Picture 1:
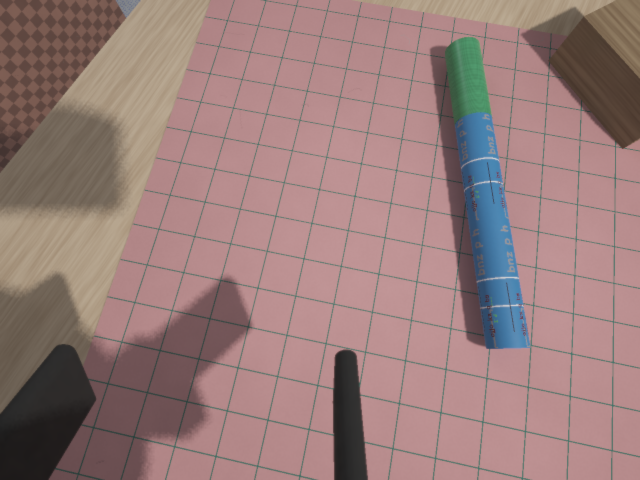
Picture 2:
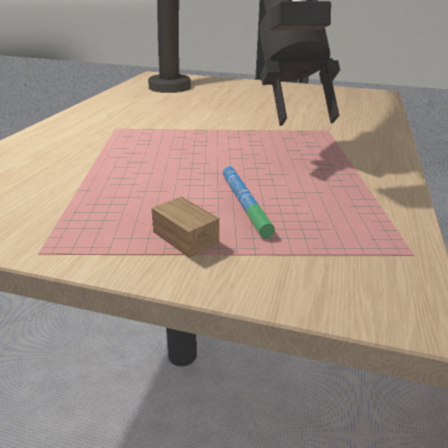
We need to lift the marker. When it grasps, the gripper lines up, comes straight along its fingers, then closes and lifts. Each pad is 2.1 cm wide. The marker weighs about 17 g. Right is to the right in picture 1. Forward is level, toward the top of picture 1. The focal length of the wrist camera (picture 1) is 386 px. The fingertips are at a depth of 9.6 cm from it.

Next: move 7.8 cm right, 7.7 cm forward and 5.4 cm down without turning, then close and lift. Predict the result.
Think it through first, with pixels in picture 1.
Open fingertips: (368, 177) and (509, 180)
Their height above the table: 1.1 cm
Way in: clear.
The fingers overlap it by 1.8 cm from their tips.
Width at the pads: 1.6 cm
Once gripped, the pads press on it about 10° from head-on.
Weight: about 17 g
Center of mass: (482, 182)
The pads can hold that.
Answer: It's held firmly, and lifts cleanly.

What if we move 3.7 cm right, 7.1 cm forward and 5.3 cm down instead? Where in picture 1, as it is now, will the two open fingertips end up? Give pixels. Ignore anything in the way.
(272, 189) and (415, 191)

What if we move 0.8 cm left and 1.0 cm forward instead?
(61, 332) and (300, 336)

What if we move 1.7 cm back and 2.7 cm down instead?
(131, 426) and (331, 430)

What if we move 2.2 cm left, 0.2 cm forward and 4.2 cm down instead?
(96, 357) and (268, 360)

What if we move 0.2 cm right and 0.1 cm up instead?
(92, 373) and (341, 378)

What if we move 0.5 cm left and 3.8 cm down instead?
(137, 365) and (314, 368)

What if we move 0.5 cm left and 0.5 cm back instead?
(65, 394) and (313, 399)
